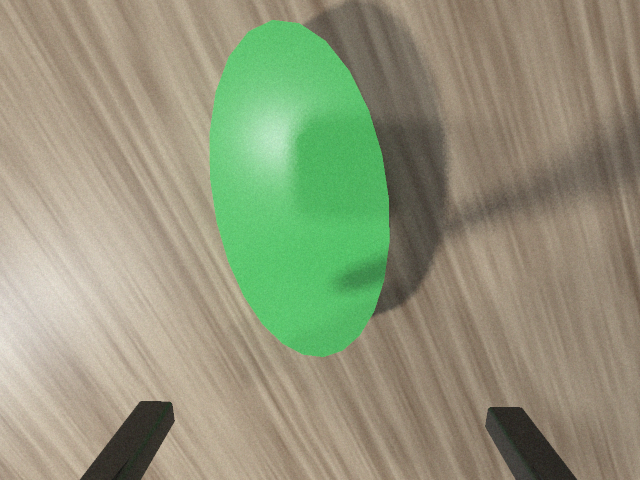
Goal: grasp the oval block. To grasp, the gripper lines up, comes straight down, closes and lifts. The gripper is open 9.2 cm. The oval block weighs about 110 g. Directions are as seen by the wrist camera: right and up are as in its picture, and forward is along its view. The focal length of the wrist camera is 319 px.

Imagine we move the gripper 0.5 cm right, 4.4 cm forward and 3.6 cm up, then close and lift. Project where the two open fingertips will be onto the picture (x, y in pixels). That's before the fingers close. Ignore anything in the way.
(232, 274) and (444, 275)

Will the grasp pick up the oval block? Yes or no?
Yes

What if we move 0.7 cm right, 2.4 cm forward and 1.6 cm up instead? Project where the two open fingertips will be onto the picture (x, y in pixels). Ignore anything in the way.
(223, 334) and (471, 337)

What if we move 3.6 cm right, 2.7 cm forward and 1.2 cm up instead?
(299, 341) and (544, 344)

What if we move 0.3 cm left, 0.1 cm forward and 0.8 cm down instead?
(165, 437) and (474, 443)

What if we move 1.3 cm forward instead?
(191, 391) and (465, 395)
